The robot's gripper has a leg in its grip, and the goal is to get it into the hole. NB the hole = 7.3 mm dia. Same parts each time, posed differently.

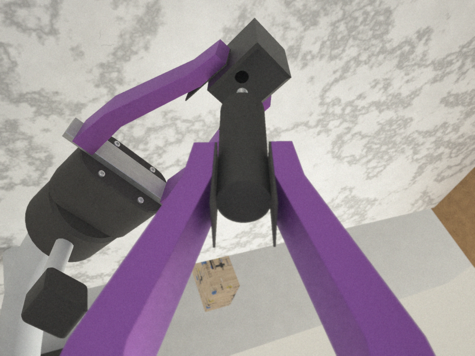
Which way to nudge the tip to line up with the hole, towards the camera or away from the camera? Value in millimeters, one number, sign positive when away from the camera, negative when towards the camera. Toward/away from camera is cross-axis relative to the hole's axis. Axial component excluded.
-1.4

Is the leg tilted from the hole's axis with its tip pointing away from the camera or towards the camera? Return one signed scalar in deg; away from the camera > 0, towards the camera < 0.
0
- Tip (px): [242, 92]
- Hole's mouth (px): [241, 77]
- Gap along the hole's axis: 16.5 mm

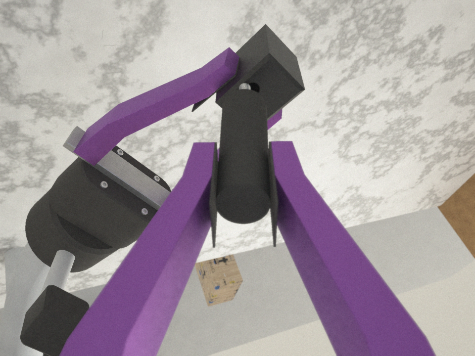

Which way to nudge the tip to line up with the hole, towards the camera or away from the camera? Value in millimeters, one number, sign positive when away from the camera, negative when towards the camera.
+1.0

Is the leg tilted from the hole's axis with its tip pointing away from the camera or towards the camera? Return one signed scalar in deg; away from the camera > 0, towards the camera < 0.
-1
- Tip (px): [244, 88]
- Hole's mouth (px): [252, 89]
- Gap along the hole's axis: 0.2 mm

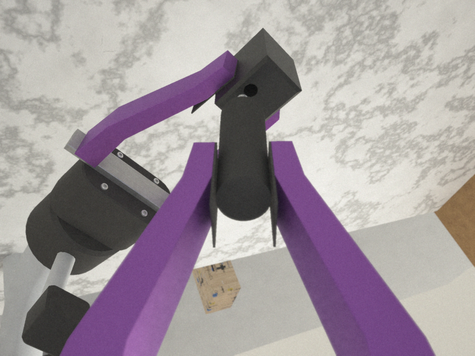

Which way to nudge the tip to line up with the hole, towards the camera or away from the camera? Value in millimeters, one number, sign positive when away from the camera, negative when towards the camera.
-2.4

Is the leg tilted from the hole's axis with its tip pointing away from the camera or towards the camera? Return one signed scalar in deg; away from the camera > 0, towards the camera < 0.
+3
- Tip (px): [242, 99]
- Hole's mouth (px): [250, 90]
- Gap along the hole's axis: 4.9 mm

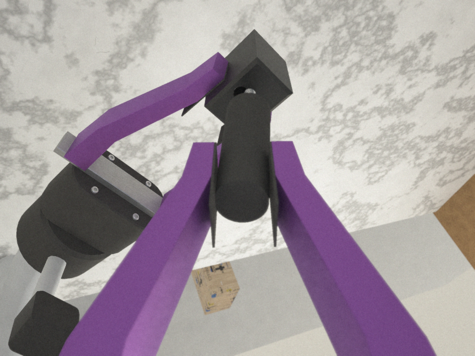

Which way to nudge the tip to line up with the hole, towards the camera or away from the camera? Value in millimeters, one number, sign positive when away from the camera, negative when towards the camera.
-0.2

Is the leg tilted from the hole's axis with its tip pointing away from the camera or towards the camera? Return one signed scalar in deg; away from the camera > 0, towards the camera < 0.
0
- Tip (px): [249, 93]
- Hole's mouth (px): [240, 93]
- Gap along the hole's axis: 0.3 mm

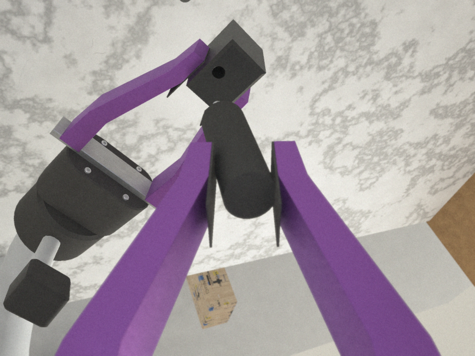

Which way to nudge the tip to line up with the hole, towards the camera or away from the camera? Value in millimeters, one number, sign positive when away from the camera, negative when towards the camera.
-6.8

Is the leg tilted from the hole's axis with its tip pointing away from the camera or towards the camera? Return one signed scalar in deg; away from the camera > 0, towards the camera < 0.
+5
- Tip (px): [217, 106]
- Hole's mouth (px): [218, 72]
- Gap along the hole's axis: 29.8 mm
